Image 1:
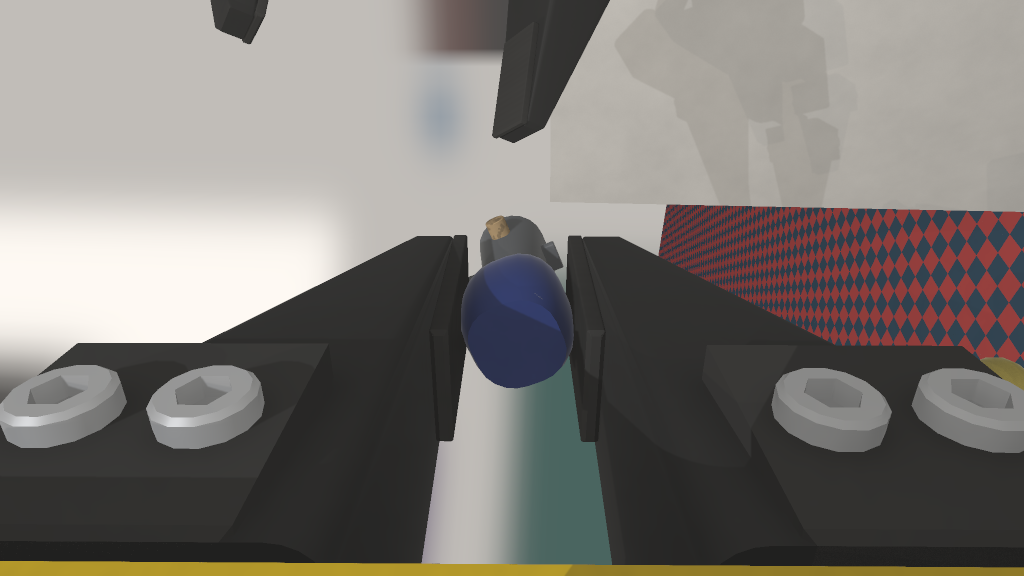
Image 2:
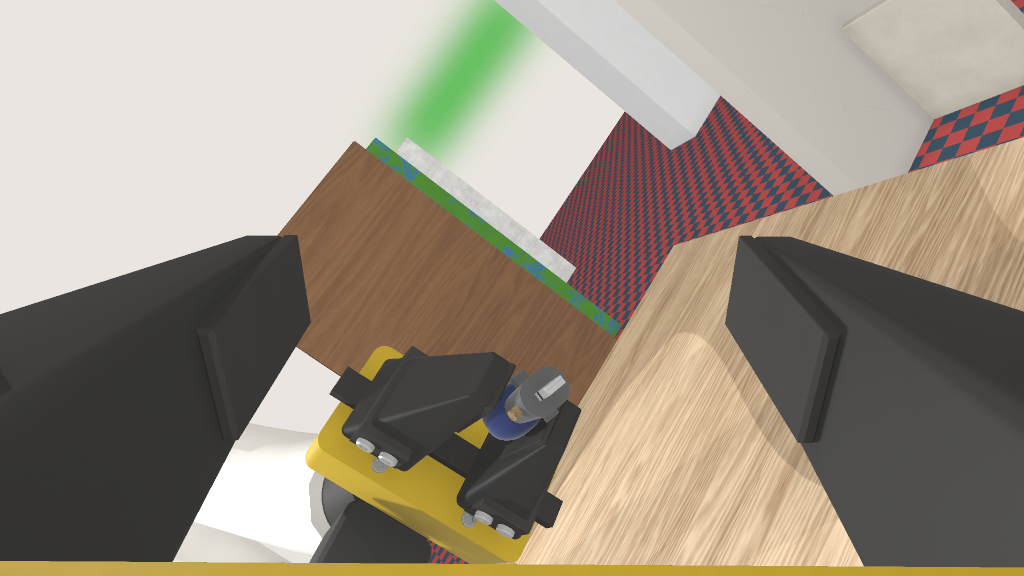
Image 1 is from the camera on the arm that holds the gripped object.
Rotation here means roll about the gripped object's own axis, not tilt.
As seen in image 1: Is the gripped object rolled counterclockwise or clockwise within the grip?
Counterclockwise

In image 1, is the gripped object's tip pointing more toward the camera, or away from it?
Away

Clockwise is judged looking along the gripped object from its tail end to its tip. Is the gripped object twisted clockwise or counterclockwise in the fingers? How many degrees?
23 degrees counterclockwise

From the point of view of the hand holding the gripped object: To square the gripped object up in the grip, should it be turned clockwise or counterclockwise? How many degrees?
23 degrees clockwise
